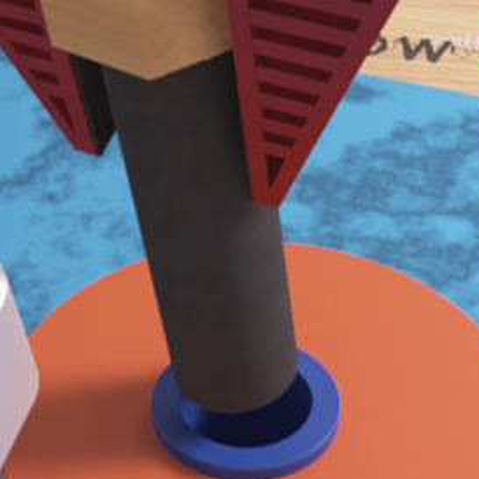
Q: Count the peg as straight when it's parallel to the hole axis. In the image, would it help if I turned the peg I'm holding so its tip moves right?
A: No
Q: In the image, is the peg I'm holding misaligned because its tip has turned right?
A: Yes
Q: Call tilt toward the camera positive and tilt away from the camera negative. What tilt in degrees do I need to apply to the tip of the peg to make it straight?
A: +5°
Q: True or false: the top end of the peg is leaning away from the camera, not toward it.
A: False
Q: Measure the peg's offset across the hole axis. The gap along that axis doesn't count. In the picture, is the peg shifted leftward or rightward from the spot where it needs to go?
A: It's shifted leftward.
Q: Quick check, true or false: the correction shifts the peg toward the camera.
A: True
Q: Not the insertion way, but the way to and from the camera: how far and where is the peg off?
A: 0.8 mm too far from the camera
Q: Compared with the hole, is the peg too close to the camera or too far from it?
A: Too far
